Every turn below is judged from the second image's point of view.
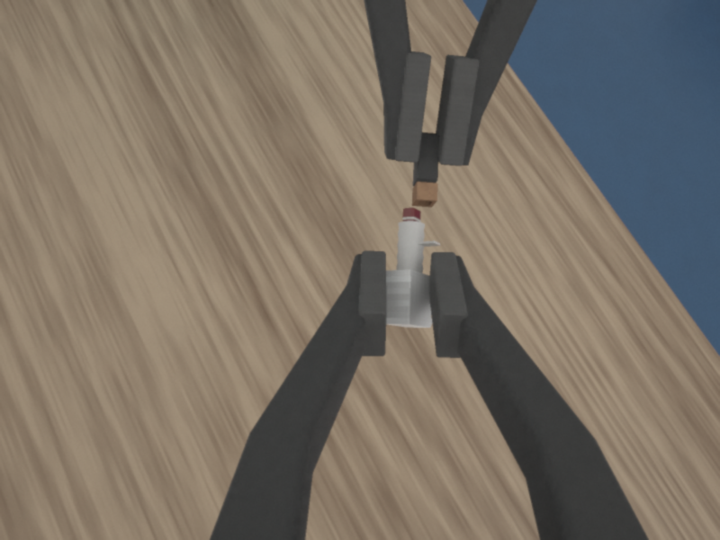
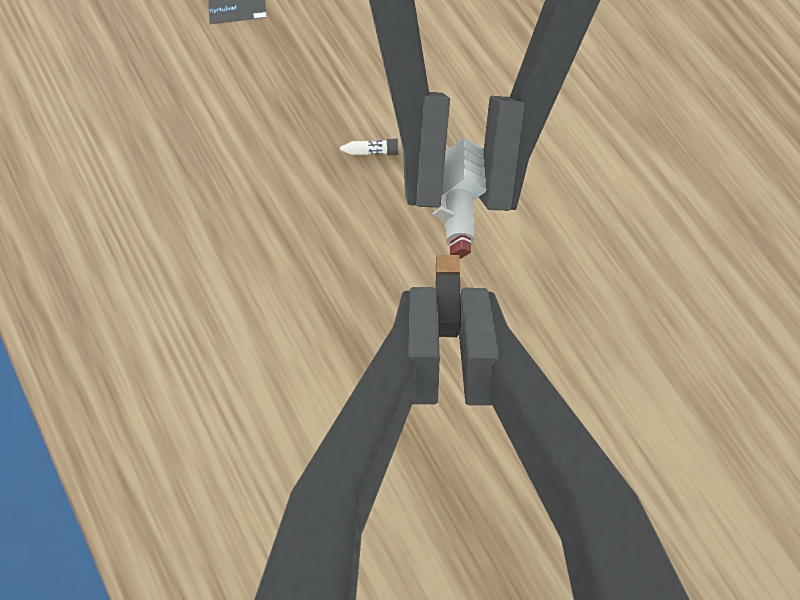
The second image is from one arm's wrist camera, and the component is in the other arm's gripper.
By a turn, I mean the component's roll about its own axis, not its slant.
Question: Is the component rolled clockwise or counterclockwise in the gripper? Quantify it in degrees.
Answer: 31° clockwise

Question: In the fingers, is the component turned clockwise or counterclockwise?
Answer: clockwise
